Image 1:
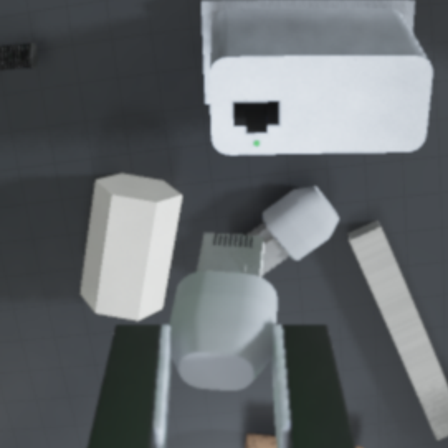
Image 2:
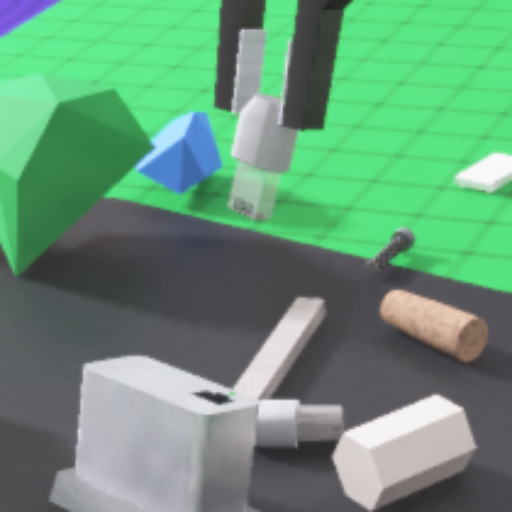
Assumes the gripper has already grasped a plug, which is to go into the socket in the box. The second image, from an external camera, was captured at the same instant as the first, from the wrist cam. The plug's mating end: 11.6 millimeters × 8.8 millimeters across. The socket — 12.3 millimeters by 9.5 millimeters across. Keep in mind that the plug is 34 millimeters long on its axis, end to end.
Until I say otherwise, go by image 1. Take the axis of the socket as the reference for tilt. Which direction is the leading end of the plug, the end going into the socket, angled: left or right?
right
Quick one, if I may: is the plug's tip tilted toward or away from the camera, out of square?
Toward
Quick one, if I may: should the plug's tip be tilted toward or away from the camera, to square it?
Away
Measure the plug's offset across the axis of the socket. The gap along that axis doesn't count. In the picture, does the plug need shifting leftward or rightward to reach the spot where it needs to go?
It needs shifting rightward.
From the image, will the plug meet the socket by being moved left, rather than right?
No
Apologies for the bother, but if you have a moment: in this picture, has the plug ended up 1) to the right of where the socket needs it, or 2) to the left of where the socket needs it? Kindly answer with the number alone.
2
